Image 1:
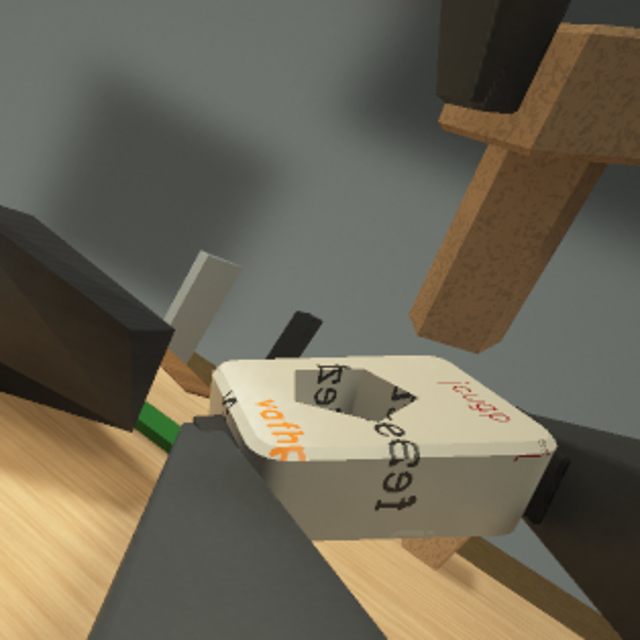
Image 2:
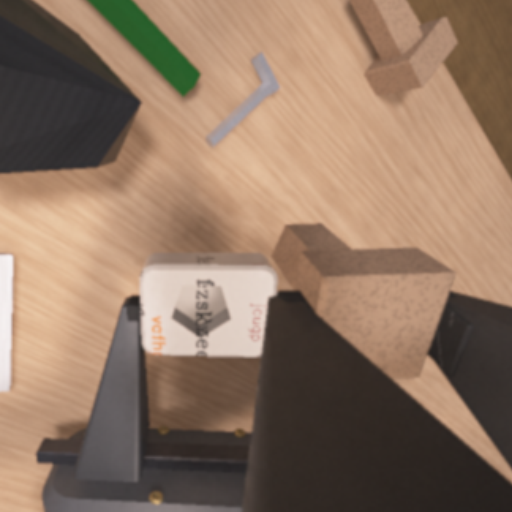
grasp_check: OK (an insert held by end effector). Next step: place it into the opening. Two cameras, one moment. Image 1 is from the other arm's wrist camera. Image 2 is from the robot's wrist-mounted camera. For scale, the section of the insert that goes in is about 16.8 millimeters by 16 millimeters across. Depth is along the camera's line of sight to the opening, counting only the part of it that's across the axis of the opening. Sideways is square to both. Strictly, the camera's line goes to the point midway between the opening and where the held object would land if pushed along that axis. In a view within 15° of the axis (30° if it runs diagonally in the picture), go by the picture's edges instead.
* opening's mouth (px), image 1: (348, 390)
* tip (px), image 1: (451, 331)
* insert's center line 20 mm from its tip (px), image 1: (507, 227)
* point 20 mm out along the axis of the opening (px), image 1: (379, 266)
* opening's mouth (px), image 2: (201, 309)
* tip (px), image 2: (300, 247)
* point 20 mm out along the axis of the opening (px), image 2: (202, 337)
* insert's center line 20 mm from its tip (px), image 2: (325, 275)
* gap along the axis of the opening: 1.3 mm
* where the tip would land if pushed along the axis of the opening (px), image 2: (299, 245)
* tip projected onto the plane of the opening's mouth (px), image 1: (449, 338)
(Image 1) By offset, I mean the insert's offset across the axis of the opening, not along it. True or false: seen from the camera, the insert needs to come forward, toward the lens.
True
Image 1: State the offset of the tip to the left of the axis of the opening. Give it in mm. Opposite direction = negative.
-12.9
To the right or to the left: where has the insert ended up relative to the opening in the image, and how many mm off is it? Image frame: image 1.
To the right, 12.9 mm
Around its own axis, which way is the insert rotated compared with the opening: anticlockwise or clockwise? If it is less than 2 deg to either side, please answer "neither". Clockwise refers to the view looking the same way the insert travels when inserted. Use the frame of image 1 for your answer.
neither
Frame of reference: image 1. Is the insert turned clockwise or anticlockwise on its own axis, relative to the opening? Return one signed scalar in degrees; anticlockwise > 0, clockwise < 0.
0
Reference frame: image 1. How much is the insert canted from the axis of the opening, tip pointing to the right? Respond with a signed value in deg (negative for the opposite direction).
-8
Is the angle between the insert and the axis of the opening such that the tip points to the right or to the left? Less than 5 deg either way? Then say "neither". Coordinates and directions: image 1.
left
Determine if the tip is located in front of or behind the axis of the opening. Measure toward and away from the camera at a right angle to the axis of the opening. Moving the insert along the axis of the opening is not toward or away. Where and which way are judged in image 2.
in front
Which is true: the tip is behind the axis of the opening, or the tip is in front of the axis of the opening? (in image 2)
in front
